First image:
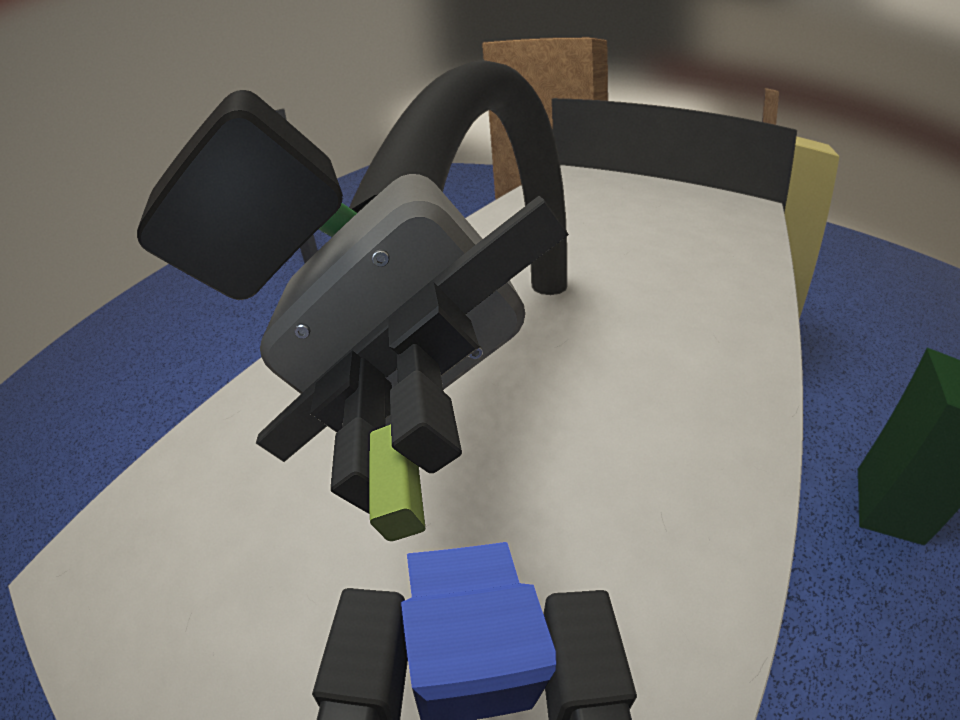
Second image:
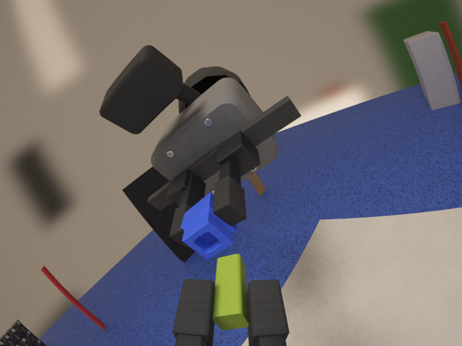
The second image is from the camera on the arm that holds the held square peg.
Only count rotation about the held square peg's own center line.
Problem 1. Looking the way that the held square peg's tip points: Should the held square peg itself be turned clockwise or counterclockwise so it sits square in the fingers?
clockwise
